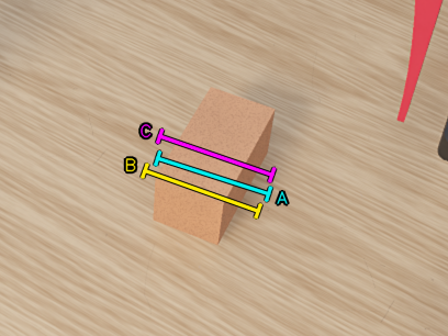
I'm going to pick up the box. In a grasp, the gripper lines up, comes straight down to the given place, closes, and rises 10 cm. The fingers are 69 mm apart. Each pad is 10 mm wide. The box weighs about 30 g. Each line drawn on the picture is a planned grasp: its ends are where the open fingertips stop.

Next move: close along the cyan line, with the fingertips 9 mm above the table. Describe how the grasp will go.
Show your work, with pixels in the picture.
Open fingertips: [157, 158] and [268, 193]
Way in: clear.
The fingers overlap it by 30 mm from their tips.
Width at the pads: 40 mm
Once gripped, the pads press on it head-on.
Weight: about 30 g
Center of mass: [214, 164], 1 mm horizontally from the middle of where it's gripped
The pads can hold that.
Answer: It's held firmly, and lifts cleanly.
